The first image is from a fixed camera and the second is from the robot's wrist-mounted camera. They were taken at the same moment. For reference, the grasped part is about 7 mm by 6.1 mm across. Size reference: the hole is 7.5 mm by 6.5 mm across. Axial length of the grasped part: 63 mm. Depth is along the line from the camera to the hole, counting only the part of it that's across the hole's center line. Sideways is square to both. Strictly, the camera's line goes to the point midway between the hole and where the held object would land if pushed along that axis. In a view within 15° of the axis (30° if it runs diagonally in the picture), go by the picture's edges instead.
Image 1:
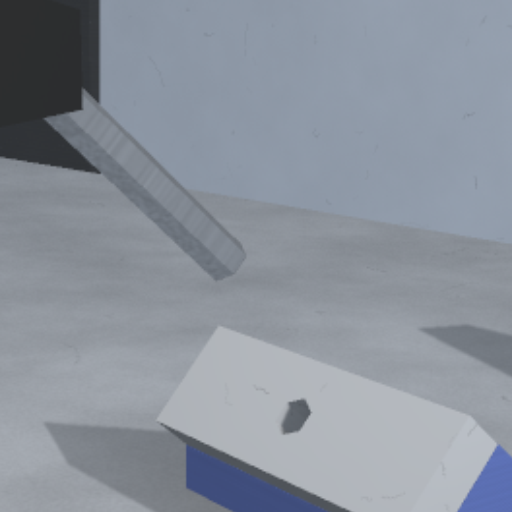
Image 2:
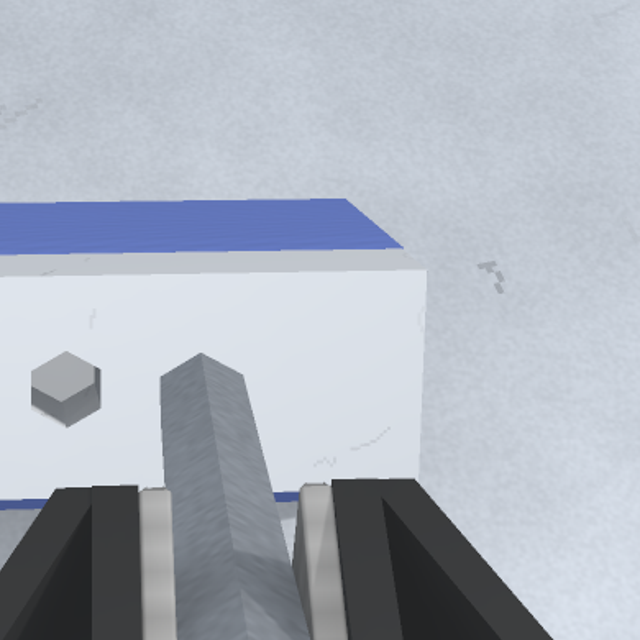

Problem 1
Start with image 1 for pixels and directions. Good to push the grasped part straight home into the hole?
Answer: Not yet. Swing the grasped part's rear end 6 degrees toward the viewer, pivoting on its leading end. Shift the grasped part 11.2 mm toward the bottom of the picture and 5.2 mm away from the viewer. Then push it straight in.
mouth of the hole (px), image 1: (293, 416)
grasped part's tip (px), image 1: (230, 264)
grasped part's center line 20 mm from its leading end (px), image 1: (140, 177)
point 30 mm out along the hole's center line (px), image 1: (184, 321)
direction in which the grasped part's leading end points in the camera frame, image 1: [0.58, 0.55, 0.61]
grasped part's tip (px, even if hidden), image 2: (201, 397)
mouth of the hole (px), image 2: (66, 389)
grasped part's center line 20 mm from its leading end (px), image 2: (214, 481)
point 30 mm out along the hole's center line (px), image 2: (90, 502)
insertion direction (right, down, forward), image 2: [-0.09, -0.20, 0.97]
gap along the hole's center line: 34.7 mm
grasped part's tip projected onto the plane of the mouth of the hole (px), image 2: (150, 288)
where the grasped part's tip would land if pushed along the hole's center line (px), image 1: (353, 381)

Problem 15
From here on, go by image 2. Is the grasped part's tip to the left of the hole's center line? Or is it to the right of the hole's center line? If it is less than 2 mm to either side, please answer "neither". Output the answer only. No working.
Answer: right
